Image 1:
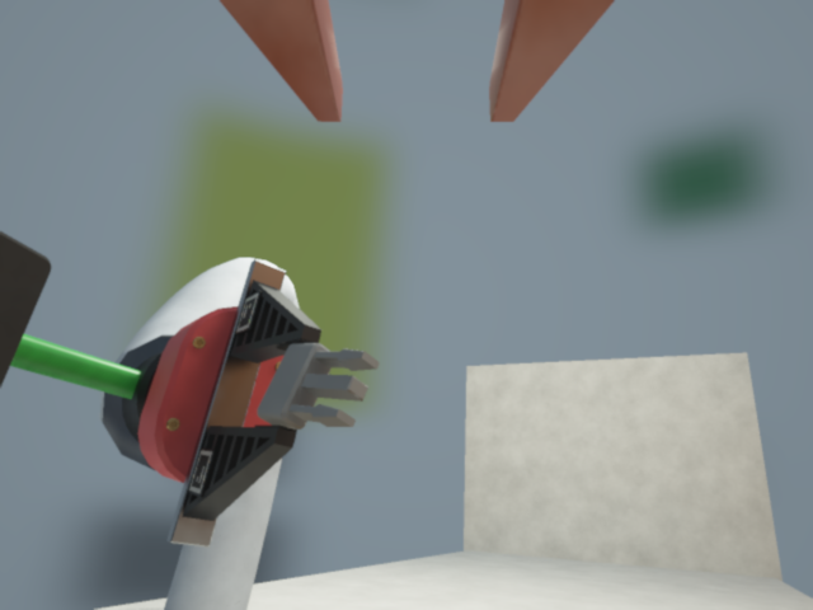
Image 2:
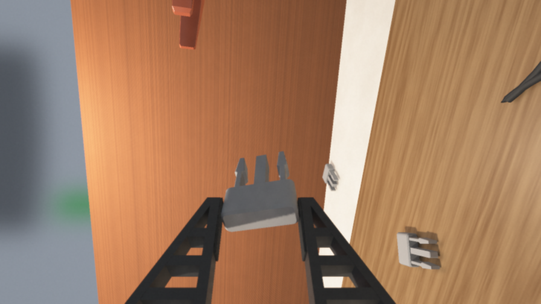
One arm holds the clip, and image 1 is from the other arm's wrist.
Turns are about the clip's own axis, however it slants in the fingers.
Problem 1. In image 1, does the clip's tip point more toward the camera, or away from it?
Toward

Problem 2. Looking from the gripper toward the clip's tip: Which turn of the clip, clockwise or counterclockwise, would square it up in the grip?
Clockwise
